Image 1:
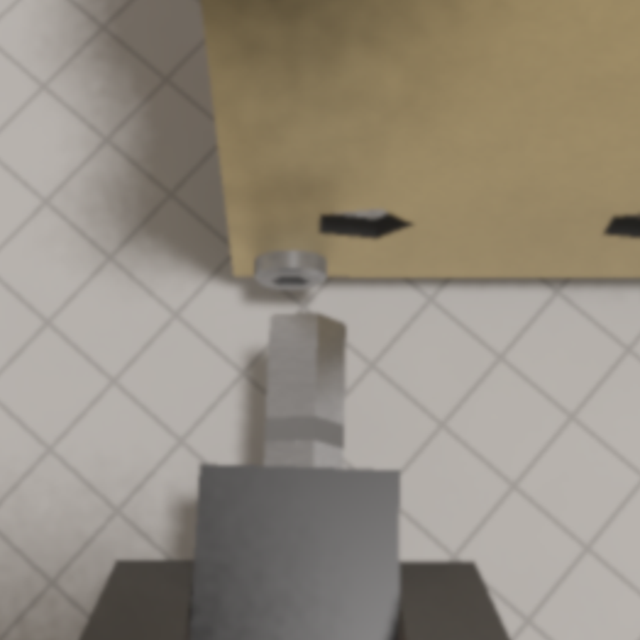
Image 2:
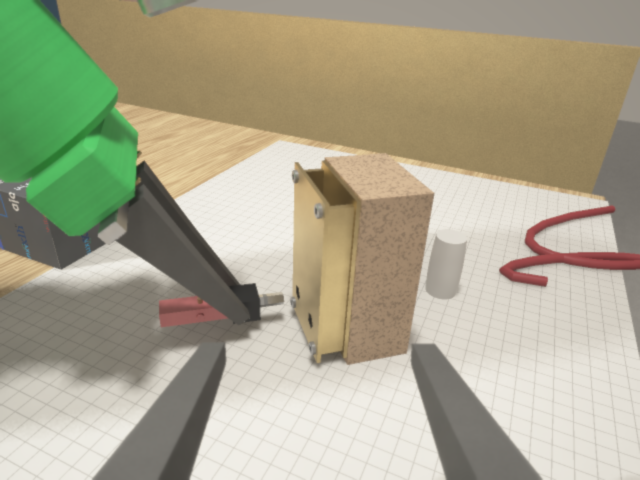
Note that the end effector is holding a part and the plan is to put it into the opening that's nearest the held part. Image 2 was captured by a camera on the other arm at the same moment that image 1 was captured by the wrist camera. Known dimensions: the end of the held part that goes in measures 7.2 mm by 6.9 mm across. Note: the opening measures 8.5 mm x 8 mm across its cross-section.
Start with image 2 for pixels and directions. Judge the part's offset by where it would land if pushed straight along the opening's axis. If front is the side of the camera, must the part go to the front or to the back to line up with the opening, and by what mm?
To the front, 7.7 mm.

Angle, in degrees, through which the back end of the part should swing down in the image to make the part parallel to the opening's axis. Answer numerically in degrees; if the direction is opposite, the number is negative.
1

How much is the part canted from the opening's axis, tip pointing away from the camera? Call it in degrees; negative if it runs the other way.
-1

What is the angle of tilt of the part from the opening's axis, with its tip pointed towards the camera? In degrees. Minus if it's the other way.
1

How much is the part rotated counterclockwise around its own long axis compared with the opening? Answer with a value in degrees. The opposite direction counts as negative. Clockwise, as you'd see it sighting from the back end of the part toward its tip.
0
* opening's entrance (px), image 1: [362, 224]
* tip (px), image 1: [304, 321]
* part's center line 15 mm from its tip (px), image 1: [299, 488]
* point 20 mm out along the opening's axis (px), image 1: [364, 450]
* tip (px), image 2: [283, 298]
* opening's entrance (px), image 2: [297, 292]
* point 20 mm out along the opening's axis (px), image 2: [262, 297]
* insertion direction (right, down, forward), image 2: [0.96, -0.11, 0.28]
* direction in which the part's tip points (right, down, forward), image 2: [0.96, -0.09, 0.25]
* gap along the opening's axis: 7.2 mm
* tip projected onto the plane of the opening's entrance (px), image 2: [295, 296]
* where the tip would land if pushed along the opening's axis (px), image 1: [304, 244]

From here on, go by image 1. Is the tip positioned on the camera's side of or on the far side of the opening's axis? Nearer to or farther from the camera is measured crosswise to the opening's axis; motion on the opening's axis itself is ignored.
far side

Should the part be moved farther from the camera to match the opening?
No
